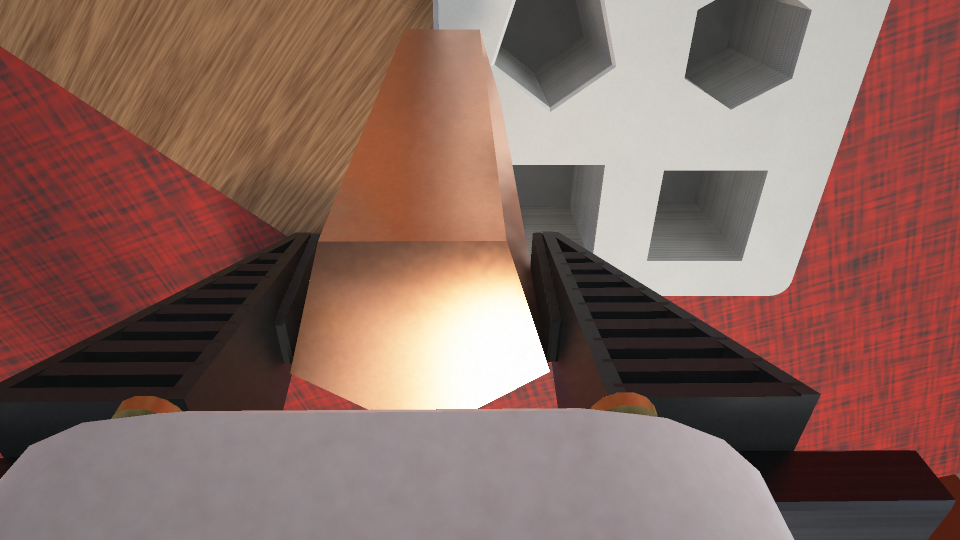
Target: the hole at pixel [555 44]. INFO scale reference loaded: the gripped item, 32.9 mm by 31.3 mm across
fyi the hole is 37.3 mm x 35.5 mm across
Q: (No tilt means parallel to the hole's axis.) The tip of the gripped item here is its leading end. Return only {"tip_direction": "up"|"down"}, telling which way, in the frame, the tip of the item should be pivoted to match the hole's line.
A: {"tip_direction": "down"}
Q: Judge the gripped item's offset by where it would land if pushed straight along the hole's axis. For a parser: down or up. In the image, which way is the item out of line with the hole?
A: down
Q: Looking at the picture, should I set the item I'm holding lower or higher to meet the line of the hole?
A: higher
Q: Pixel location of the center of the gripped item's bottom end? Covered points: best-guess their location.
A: (443, 81)
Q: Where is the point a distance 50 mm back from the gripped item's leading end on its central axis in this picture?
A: (436, 148)
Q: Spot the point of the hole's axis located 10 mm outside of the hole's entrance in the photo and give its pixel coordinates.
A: (559, 51)
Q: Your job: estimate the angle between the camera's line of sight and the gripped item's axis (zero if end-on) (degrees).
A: 16°
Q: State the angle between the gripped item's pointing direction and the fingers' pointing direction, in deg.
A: 0°
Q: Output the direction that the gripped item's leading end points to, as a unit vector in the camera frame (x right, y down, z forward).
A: [-0.01, -0.56, 0.83]
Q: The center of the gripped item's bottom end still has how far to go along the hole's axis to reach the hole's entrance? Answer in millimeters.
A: Can't tell exactly from nearly end-on: probably 18 to 38 mm. A side view would settle it.
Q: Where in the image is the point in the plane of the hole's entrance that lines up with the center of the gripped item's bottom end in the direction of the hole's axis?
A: (445, 65)
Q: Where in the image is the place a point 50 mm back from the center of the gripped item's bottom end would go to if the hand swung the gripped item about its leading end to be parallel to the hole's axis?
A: (436, 140)
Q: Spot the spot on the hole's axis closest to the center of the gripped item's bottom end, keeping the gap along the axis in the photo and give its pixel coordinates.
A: (565, 58)
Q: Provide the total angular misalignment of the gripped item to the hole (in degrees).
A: 2°
